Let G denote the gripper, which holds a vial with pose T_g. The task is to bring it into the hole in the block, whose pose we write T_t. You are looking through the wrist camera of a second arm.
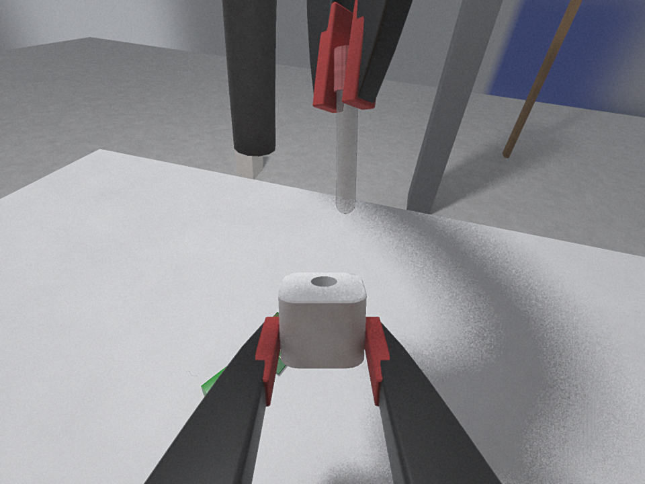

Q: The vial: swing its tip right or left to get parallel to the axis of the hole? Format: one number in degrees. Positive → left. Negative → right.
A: 0

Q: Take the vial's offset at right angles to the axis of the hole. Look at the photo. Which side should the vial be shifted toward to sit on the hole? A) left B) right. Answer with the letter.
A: A

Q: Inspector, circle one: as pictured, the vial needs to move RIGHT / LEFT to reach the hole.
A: Left

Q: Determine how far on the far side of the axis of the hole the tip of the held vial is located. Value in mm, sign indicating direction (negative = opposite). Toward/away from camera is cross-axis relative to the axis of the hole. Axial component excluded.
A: 9.4

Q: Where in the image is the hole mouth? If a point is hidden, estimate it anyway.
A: [324, 281]

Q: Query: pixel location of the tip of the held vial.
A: [345, 213]

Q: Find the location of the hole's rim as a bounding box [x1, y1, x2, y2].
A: [310, 276, 337, 286]

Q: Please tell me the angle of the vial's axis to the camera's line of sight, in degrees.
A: 79°

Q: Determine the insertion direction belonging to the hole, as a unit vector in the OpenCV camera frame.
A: [0.00, 0.96, 0.28]

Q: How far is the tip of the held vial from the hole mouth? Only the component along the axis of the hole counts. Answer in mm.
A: 26.8 mm

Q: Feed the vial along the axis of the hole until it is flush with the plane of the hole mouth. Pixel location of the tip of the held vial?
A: [344, 273]

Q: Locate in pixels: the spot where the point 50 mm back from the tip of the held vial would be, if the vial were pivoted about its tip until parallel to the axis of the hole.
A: [347, 83]

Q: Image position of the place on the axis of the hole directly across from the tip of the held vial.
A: [324, 218]
